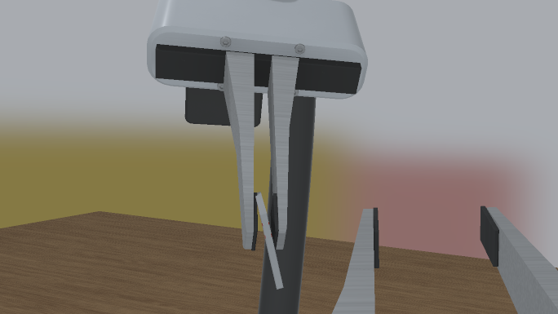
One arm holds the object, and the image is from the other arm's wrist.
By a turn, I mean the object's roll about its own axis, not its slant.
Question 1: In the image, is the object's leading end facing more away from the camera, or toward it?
Toward
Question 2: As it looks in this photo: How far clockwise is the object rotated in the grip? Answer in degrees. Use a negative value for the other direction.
-17
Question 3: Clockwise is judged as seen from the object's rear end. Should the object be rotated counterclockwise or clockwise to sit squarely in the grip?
Counterclockwise
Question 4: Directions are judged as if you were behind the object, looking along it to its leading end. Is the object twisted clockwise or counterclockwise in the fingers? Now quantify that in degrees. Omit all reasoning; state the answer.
17° clockwise
